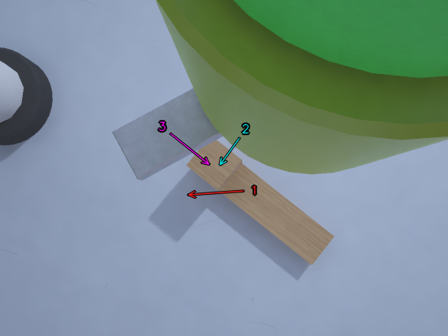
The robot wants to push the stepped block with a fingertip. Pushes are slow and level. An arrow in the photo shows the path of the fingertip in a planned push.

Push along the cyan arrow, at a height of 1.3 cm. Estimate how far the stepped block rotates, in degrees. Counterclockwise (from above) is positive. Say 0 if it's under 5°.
15

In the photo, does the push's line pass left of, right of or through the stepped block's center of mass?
Left of it

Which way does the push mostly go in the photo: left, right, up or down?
down

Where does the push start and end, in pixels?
From (239, 138) to (220, 164)
